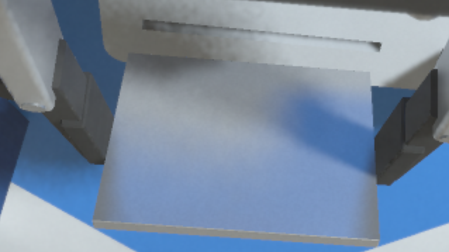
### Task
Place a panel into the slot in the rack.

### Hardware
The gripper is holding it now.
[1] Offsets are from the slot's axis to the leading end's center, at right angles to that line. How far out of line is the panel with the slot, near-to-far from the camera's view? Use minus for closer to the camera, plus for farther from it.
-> +4.3 mm
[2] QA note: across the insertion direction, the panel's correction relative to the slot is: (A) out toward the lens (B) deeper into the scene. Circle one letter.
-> A
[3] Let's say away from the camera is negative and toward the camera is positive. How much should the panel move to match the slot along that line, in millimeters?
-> +4.3 mm
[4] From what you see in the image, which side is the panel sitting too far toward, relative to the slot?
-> The left
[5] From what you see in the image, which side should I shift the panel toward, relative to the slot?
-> The right
